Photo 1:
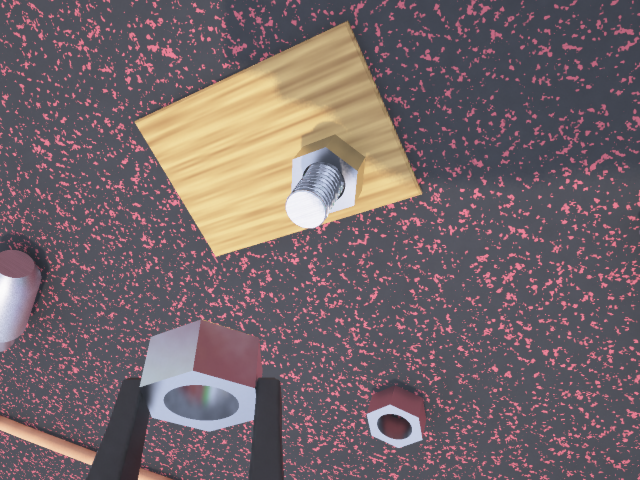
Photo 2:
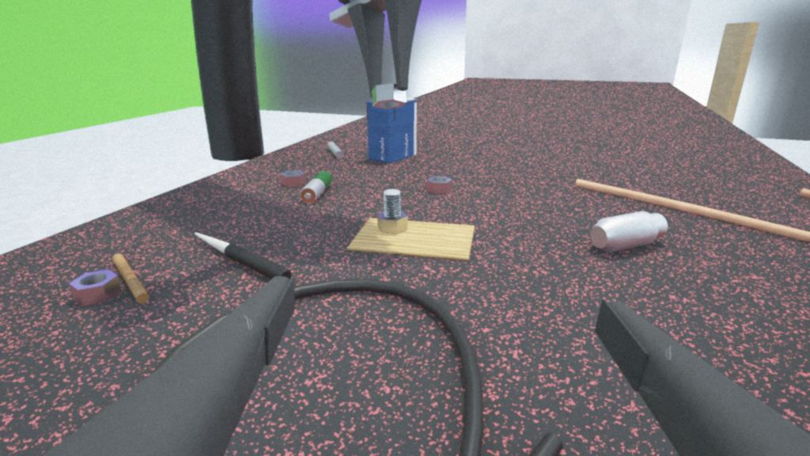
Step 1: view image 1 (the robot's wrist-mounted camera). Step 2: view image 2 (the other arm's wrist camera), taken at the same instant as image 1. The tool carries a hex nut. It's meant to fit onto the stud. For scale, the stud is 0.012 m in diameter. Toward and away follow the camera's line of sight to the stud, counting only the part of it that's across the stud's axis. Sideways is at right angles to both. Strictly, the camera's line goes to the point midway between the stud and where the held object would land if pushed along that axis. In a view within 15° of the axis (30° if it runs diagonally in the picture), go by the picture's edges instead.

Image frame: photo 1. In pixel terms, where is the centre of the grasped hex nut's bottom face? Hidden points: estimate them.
(208, 352)
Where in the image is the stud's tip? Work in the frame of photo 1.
(305, 210)
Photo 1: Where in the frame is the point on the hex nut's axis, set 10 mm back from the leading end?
(201, 402)
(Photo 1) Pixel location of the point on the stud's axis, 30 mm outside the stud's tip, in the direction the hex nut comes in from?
(264, 272)
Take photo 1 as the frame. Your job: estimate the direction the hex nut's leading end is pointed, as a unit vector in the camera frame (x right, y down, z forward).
[0.00, -0.74, 0.67]
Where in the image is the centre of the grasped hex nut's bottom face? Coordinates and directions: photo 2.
(389, 104)
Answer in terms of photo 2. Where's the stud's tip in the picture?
(391, 191)
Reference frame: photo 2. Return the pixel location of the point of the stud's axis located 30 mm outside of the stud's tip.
(391, 148)
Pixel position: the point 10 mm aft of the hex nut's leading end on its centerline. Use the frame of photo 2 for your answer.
(388, 88)
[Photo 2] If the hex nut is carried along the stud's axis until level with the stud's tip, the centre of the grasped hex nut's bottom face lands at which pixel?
(390, 192)
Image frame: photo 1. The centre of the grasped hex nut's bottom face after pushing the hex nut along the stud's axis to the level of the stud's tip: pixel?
(305, 206)
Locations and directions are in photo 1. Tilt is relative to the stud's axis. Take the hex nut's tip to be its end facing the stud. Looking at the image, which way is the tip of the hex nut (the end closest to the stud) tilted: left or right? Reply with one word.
left
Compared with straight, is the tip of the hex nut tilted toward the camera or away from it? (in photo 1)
The tip is tilted 6° toward the camera.
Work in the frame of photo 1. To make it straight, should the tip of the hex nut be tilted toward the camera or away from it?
The tip should be tilted 6° away from the camera.
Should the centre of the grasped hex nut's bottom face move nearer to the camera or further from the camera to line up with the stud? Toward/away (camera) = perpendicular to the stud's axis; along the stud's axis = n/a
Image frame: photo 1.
Further
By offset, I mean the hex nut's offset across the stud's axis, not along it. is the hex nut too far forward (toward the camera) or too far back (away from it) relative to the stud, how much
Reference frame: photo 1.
too far forward, 0.9 mm
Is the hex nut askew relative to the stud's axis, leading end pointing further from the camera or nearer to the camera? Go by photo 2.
Nearer
